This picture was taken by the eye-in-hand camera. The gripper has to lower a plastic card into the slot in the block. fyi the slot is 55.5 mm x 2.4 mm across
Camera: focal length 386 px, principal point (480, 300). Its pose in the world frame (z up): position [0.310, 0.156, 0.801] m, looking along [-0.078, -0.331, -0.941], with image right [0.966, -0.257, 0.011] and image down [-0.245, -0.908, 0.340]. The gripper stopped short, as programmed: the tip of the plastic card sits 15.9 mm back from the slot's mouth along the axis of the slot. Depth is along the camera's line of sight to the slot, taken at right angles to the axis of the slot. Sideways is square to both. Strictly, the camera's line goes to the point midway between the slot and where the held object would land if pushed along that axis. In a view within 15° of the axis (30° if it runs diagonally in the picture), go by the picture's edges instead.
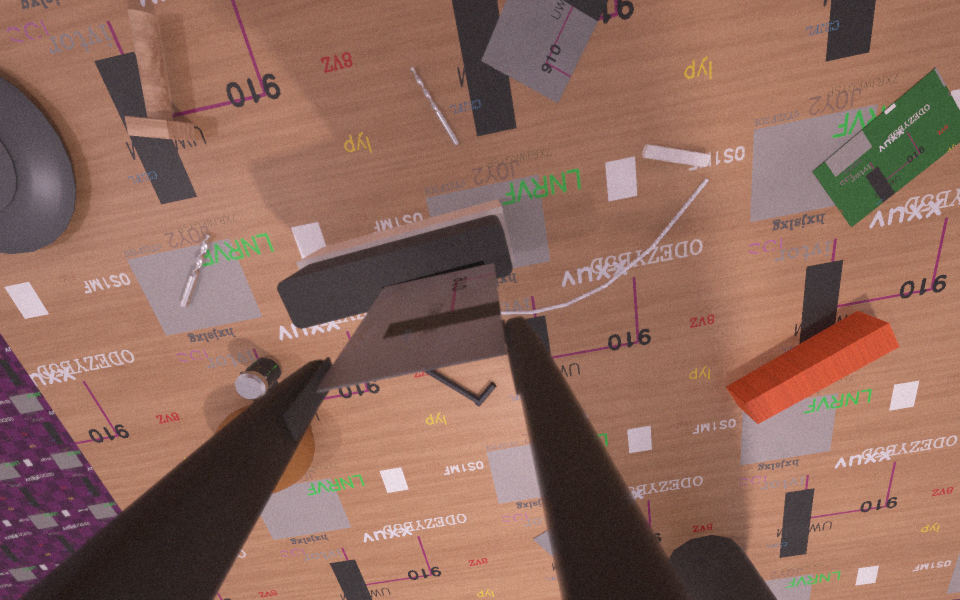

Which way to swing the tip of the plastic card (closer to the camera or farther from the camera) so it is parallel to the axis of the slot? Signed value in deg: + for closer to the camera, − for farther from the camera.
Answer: -2
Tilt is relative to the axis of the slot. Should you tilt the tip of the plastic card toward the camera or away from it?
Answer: away
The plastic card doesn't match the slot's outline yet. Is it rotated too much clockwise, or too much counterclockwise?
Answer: It's rotated too much clockwise.
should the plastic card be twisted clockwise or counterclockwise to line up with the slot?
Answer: counterclockwise
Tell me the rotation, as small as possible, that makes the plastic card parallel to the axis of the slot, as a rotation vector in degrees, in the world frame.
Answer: [-1, 1, 0]
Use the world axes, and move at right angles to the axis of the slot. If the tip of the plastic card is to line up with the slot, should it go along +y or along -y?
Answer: -y
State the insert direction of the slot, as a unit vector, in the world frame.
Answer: [0.00, 0.00, -1.00]
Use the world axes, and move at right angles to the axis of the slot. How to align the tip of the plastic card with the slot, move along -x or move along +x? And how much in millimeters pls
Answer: -x, 5.8 mm
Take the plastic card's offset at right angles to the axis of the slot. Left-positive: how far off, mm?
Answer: -2.8 mm
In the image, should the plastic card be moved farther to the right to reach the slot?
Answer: No
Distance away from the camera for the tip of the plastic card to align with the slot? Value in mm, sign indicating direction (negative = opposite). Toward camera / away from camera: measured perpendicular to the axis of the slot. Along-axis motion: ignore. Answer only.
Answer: +6.1
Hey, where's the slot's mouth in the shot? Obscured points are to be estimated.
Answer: (432, 276)
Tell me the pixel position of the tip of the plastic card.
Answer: (438, 275)
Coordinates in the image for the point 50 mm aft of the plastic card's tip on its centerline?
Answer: (425, 318)
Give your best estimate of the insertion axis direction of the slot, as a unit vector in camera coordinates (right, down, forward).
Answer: [-0.01, -0.34, 0.94]
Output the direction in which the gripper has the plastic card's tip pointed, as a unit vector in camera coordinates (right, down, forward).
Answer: [-0.01, -0.37, 0.93]
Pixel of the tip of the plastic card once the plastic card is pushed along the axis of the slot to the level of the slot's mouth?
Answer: (441, 267)
